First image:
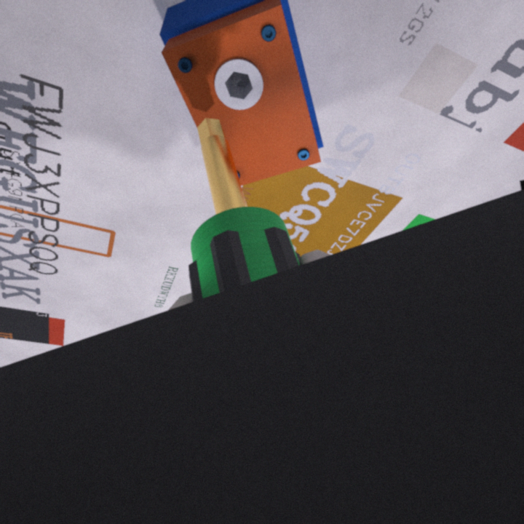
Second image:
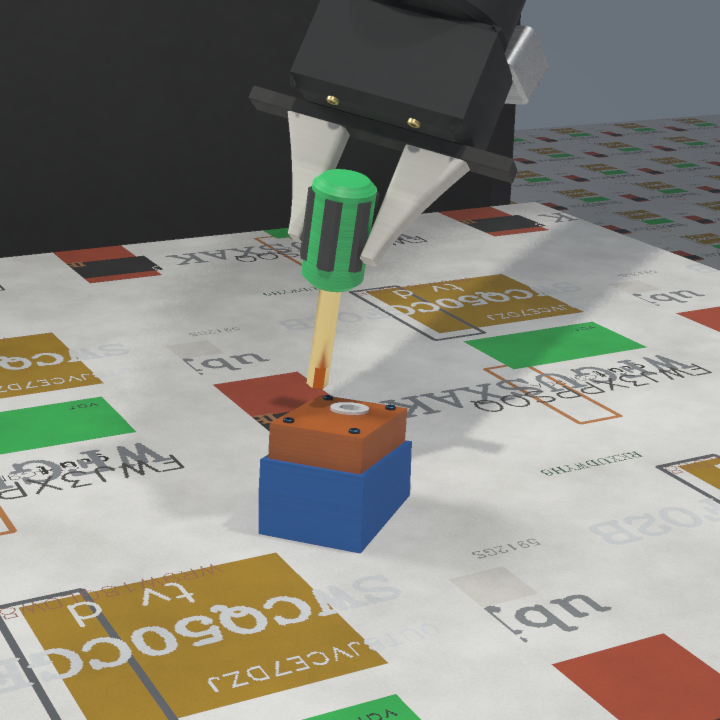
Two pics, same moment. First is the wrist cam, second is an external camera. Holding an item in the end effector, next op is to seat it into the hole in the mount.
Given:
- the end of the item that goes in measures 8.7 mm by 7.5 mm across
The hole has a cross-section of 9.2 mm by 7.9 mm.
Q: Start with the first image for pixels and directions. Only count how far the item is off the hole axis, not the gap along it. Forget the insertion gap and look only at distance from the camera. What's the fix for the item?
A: Move it toward the camera.
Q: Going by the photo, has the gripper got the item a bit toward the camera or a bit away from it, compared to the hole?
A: A bit away from the camera, 12 mm.
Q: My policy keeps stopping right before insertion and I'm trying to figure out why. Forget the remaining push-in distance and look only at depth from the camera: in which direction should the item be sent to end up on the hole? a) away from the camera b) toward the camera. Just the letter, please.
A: b
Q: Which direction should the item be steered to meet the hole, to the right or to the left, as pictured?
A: It should be steered to the right.
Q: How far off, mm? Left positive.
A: 7 mm
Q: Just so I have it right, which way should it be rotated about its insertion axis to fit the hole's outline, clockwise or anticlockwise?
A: Anticlockwise
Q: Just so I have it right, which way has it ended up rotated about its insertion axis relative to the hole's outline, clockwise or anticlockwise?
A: Clockwise
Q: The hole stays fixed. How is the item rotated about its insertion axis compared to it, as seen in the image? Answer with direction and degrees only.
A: clockwise 3 degrees
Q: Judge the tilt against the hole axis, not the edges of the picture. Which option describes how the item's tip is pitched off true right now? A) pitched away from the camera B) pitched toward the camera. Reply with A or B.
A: B
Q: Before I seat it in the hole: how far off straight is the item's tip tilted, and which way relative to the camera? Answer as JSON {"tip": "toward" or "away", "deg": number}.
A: {"tip": "toward", "deg": 6}
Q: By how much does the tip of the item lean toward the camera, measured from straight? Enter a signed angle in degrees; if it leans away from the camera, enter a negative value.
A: 6°
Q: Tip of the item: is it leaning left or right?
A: Left.
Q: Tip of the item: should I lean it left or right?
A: Right.
